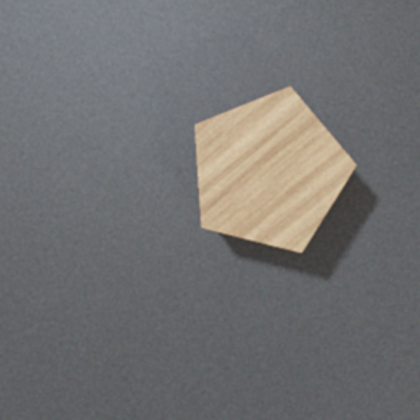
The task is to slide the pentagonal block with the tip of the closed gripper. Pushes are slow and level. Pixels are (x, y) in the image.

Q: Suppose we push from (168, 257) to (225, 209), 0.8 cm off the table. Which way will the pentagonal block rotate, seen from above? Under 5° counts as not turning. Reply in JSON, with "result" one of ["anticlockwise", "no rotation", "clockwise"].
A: {"result": "no rotation"}
